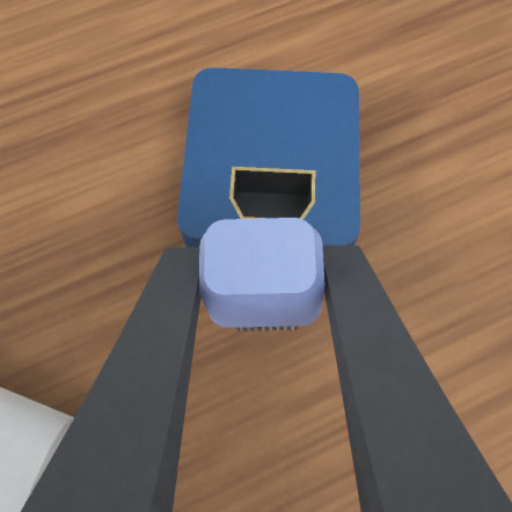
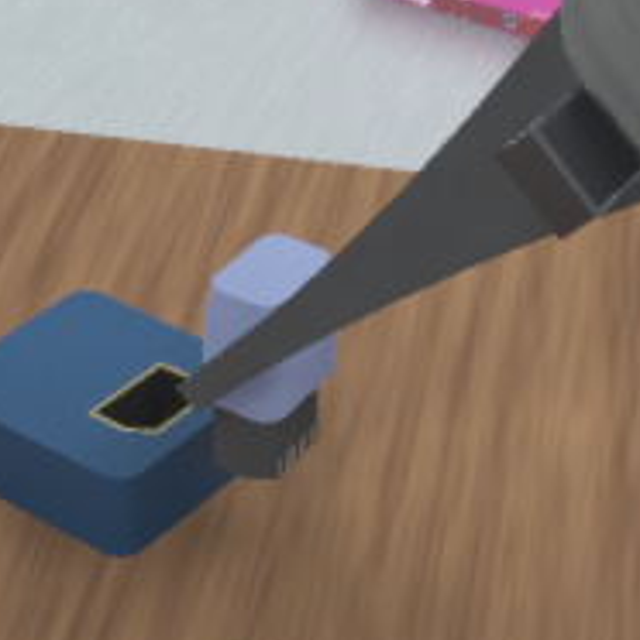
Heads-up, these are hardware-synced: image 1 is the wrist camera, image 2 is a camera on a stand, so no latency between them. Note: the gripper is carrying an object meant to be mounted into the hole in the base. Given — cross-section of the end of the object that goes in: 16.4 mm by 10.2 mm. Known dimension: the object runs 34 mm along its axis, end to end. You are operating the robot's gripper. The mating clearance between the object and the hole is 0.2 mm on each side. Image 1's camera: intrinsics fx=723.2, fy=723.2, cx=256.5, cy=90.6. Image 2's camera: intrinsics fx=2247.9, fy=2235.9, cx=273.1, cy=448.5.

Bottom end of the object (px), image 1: (266,304)
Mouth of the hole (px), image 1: (272,194)
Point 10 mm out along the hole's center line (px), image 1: (272,177)
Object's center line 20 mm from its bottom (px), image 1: (263,278)
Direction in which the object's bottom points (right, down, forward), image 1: [0.05, 0.48, 0.87]
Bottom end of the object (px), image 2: (269,449)
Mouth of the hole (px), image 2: (153,401)
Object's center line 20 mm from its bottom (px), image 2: (270,346)
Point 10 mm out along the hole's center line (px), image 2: (153,350)
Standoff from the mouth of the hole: 1 mm
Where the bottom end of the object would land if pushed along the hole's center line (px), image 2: (269,457)
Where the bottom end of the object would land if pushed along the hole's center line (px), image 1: (266,305)
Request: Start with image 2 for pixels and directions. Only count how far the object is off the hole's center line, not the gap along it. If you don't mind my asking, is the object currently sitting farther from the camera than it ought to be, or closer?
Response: closer
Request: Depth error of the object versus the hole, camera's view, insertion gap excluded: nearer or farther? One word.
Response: nearer
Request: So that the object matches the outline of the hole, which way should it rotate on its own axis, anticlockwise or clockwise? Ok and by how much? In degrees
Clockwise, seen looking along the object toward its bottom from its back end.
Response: 4° clockwise
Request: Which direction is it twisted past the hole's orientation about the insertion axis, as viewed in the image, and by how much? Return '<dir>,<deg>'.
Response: counterclockwise,4
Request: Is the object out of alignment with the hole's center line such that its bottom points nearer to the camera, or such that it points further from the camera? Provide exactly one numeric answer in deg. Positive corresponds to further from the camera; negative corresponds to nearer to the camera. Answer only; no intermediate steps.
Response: 1
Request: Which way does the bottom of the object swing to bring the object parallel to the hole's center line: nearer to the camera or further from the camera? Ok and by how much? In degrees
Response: 1° nearer
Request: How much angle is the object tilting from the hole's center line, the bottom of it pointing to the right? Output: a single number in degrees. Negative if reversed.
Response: 1
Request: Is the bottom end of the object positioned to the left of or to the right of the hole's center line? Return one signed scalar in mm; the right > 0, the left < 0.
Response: 19
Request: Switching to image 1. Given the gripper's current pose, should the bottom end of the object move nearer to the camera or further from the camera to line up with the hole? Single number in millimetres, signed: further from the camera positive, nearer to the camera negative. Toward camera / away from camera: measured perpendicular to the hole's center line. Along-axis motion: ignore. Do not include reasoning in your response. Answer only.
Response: 23
